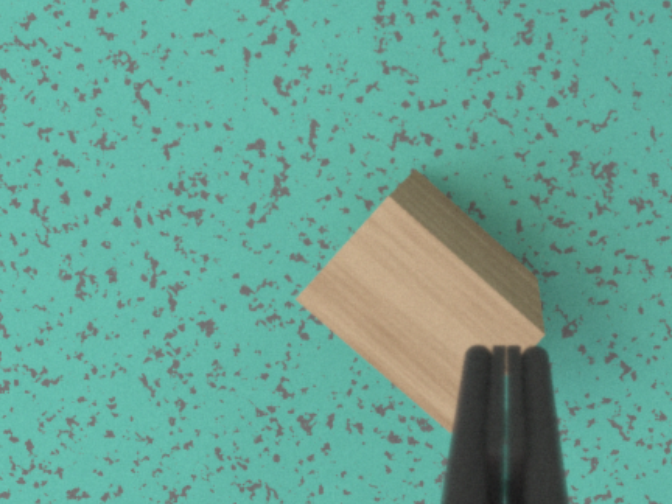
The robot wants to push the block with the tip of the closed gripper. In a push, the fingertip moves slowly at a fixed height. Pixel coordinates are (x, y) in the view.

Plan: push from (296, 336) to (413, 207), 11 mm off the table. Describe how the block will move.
It slides, and turns clockwise by about 60° (seen from above).
